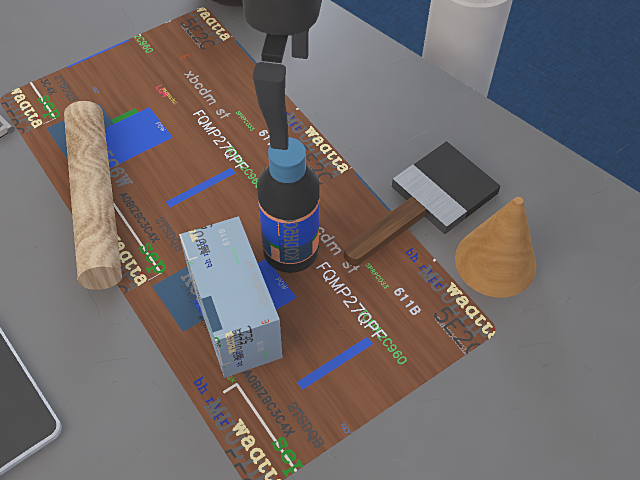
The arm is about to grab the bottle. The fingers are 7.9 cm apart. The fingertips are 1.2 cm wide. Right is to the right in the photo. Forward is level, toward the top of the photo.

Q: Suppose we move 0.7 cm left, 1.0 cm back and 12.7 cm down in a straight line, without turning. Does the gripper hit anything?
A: No
